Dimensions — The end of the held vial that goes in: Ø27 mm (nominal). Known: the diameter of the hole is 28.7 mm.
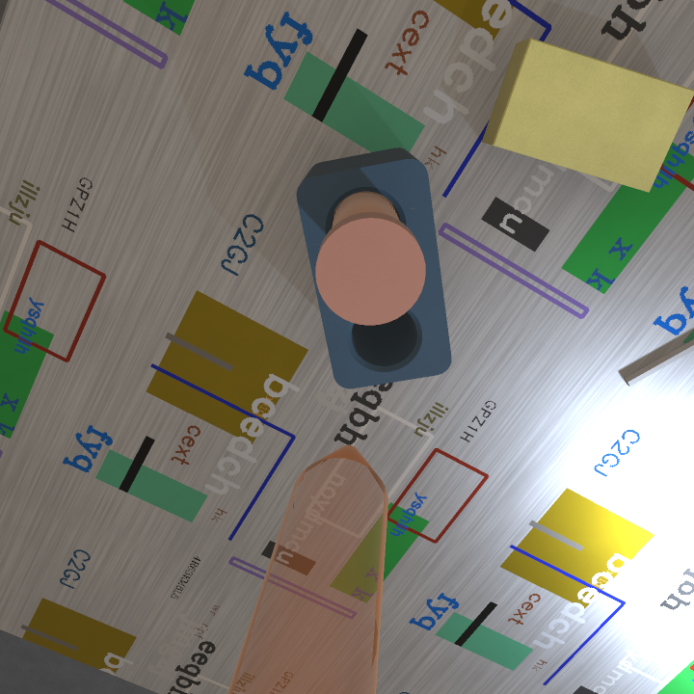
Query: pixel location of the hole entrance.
[384, 337]
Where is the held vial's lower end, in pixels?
[348, 454]
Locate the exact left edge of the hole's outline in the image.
[351, 339]
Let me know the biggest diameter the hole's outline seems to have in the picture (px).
66
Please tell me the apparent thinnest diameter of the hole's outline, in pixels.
62
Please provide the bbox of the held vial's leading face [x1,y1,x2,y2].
[338, 445, 359, 463]
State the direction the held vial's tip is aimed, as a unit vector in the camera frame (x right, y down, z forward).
[0.11, -0.36, 0.92]
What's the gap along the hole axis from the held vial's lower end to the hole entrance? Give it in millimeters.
79.3 mm
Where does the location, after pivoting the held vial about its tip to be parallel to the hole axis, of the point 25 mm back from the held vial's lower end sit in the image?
[348, 501]
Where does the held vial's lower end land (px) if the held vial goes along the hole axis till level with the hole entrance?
[350, 358]
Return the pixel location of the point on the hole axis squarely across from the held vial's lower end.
[396, 427]
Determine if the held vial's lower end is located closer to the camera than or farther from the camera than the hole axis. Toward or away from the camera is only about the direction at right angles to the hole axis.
farther
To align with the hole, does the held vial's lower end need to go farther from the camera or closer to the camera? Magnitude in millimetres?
8.8 mm closer
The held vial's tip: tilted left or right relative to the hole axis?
right
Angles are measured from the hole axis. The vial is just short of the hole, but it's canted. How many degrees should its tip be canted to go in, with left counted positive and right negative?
+5°
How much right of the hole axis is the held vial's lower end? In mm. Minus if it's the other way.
-15.4
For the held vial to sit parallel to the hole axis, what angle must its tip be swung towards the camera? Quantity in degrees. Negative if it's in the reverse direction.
1
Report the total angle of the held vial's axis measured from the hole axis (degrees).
5
